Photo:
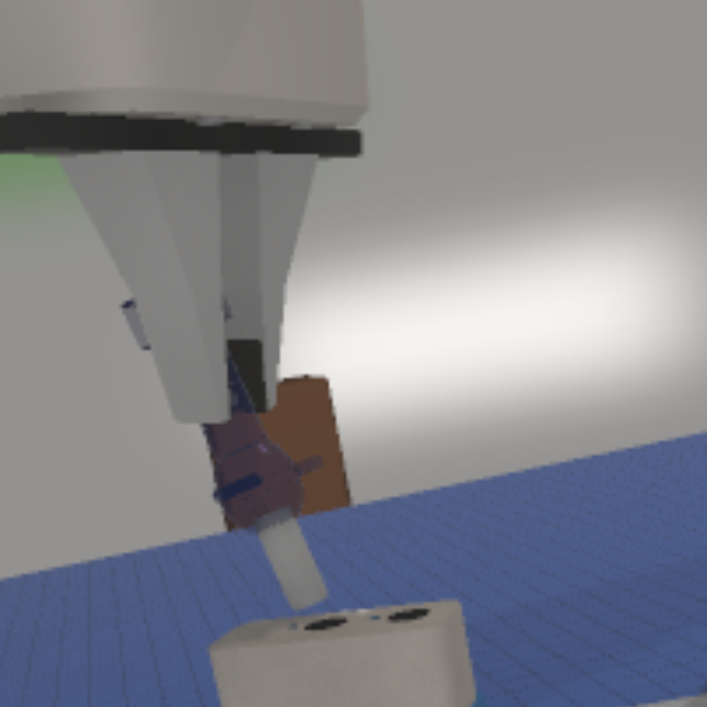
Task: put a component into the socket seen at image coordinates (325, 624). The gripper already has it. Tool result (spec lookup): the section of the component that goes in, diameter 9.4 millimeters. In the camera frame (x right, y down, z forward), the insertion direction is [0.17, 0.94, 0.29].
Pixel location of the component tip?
(311, 603)
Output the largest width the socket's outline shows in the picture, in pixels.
45
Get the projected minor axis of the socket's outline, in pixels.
10
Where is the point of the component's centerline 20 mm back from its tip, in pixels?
(275, 524)
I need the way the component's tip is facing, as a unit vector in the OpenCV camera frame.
[0.39, 0.90, 0.18]
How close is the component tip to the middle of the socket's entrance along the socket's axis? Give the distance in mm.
3 mm
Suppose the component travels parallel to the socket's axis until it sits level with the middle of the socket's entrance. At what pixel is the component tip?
(313, 614)
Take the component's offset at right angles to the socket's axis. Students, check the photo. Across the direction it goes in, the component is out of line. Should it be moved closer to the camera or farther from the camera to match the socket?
Closer
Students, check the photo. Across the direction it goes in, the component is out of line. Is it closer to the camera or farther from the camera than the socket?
Farther
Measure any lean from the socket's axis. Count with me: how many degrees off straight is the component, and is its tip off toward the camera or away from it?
7 degrees, toward the camera.
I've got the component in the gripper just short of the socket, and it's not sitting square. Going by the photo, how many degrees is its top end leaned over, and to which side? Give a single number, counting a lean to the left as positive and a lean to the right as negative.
13°
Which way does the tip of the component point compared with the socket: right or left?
Right
